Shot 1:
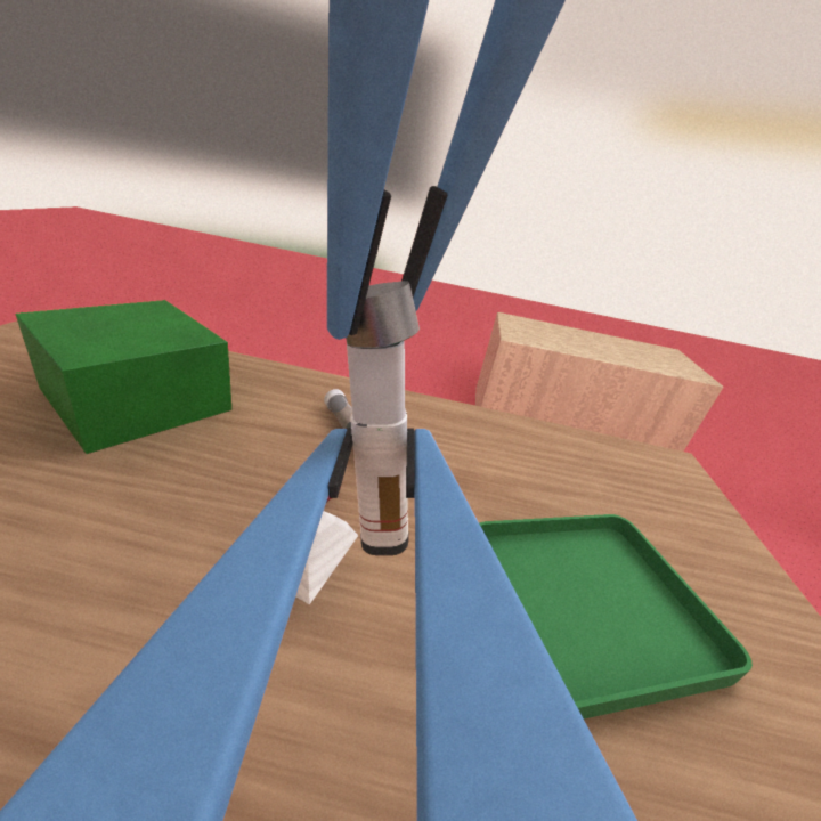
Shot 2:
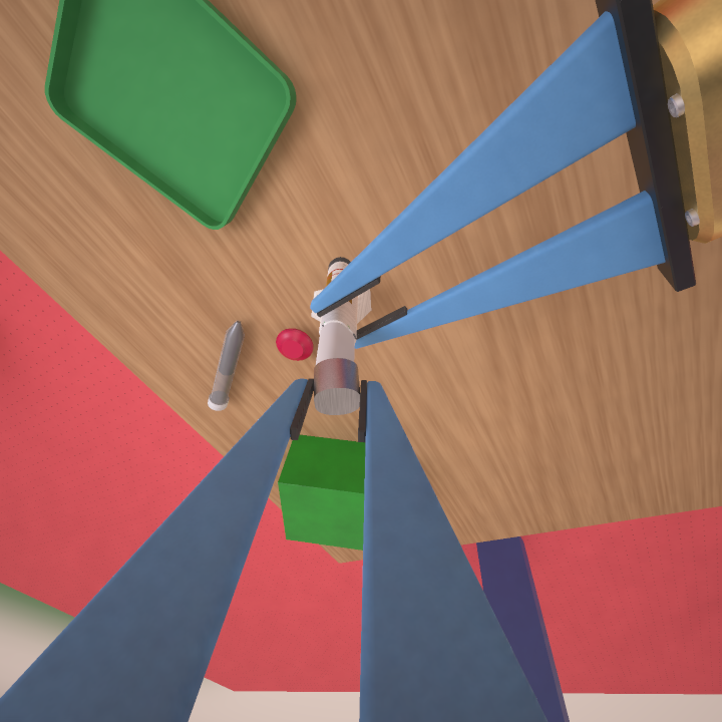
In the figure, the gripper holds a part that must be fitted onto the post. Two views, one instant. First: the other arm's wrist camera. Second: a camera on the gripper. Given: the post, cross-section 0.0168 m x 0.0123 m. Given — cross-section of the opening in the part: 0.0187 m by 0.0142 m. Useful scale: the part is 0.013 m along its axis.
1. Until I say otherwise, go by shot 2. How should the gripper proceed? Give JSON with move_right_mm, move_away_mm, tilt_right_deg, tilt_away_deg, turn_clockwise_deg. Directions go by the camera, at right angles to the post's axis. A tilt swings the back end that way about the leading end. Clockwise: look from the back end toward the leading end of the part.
{"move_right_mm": -0.7, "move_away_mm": 4.2, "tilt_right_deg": -6, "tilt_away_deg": -12, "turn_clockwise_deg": -39}
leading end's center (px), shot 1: (383, 336)
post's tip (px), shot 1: (375, 340)
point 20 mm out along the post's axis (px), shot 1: (372, 269)
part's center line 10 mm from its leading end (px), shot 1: (373, 301)
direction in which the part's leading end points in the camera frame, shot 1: [0.22, 0.87, 0.43]
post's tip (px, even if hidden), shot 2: (334, 375)
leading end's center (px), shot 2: (336, 373)
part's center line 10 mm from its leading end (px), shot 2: (337, 395)
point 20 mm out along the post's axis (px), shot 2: (330, 415)
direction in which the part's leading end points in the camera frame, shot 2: [-0.08, -0.83, 0.56]
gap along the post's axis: 2.6 mm
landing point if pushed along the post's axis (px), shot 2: (336, 368)
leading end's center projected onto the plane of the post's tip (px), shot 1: (383, 345)

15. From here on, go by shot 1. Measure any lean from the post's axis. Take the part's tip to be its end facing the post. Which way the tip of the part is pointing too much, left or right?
It points too much to the right.

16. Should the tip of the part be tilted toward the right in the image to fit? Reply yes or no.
no

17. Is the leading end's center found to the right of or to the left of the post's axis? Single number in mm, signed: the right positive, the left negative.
2.2

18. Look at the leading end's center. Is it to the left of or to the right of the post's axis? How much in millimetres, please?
right, 2.2 mm
